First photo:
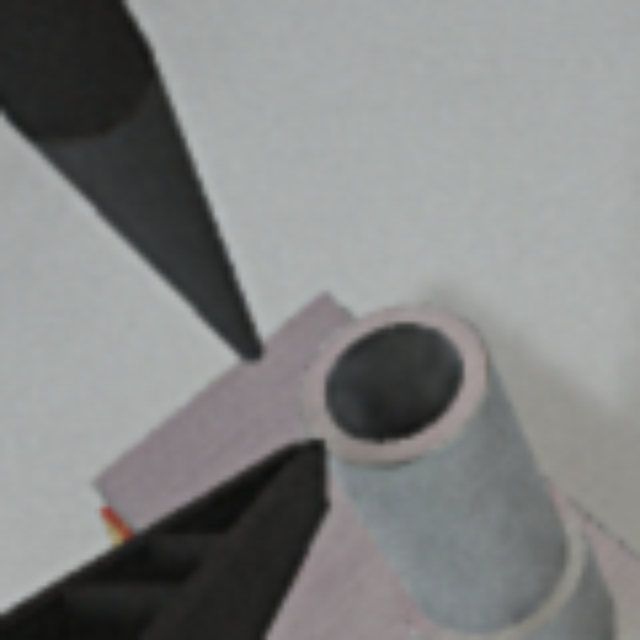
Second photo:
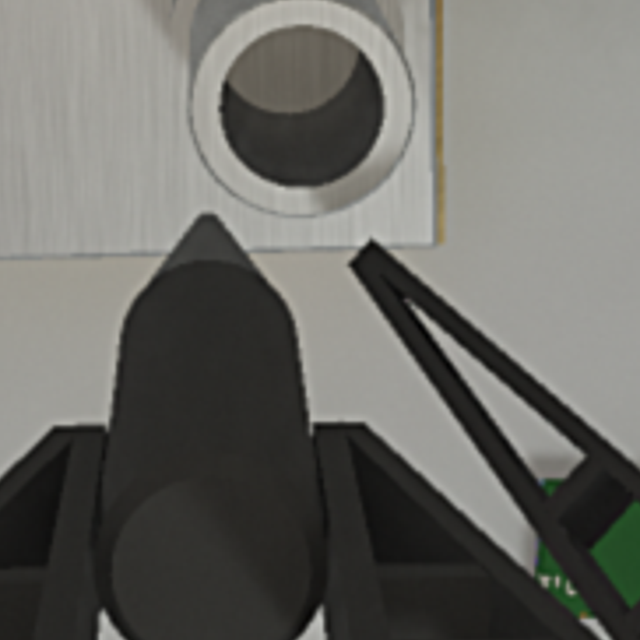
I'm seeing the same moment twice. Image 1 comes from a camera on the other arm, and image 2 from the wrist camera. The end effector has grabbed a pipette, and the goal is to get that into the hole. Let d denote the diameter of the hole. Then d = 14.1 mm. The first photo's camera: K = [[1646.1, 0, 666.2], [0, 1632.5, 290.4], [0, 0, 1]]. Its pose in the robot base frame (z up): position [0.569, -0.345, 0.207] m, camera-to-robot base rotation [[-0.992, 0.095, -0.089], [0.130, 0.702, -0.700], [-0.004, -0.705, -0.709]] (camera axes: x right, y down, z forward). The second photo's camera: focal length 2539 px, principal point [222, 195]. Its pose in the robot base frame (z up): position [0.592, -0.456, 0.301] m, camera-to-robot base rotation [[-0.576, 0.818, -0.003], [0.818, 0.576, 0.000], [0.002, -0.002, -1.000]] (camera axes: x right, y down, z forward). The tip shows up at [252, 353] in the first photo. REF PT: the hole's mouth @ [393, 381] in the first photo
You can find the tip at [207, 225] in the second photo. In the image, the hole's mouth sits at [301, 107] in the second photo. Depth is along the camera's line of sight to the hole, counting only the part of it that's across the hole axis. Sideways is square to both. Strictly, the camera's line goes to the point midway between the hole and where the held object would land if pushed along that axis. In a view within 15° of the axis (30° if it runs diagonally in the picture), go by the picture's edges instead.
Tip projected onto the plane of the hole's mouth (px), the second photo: [207, 207]
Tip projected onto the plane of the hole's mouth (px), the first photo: [277, 392]
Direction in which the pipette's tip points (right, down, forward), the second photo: [-0.01, -0.21, 0.98]
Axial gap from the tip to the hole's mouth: 7 mm
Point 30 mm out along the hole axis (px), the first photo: [291, 187]
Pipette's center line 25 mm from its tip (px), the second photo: [208, 300]
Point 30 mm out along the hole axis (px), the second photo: [317, 178]
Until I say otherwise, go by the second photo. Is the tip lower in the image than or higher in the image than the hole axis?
Lower
